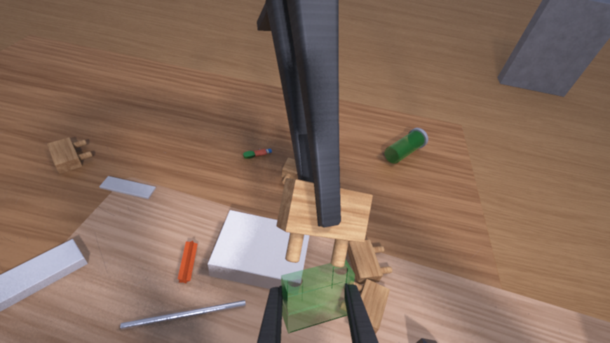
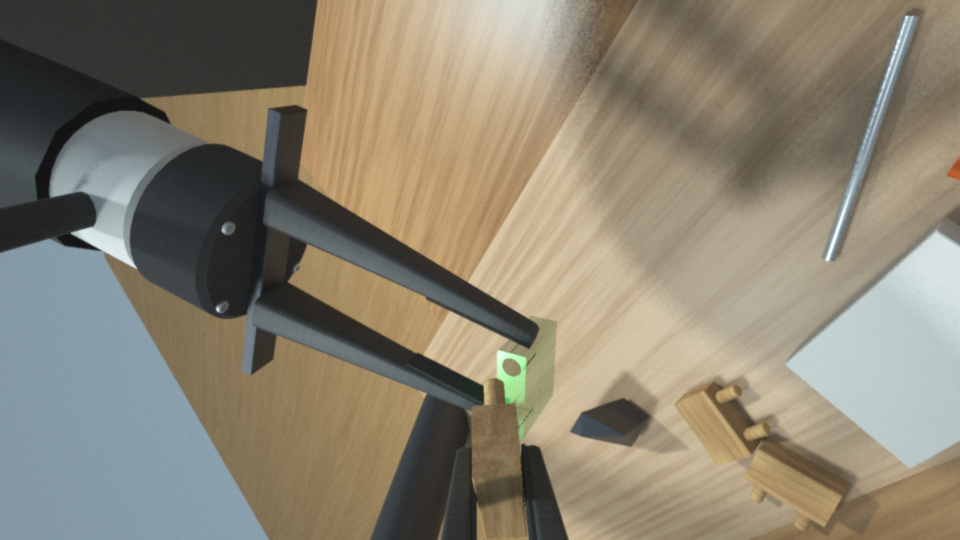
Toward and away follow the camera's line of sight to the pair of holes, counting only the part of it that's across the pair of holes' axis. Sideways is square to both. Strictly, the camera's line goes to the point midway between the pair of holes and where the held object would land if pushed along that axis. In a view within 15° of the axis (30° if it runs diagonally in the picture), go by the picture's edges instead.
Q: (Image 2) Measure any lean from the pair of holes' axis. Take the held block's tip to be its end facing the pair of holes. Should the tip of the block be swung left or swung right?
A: It should be swung right.

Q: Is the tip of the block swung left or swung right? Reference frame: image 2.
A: It's swung left.

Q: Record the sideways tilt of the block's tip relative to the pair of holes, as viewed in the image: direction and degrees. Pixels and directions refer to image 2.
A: Left, 34.4°

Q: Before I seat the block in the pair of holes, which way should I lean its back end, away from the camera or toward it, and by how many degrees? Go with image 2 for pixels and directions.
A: Toward the camera, by 4.6 degrees.

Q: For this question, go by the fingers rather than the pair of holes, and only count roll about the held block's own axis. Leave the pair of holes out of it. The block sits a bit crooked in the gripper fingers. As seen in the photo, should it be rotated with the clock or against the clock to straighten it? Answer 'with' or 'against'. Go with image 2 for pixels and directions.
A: with

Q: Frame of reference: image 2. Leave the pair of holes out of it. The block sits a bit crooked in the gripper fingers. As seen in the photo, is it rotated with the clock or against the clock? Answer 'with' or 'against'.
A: against

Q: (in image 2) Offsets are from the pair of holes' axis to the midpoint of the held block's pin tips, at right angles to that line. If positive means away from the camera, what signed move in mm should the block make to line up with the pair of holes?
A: +1 mm

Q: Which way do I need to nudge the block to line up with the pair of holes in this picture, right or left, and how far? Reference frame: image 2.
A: Right, 2 mm

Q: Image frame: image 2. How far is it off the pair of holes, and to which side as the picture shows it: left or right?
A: 2 mm to the left

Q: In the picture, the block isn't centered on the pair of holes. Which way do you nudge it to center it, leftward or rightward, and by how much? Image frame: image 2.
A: Rightward, 2 mm
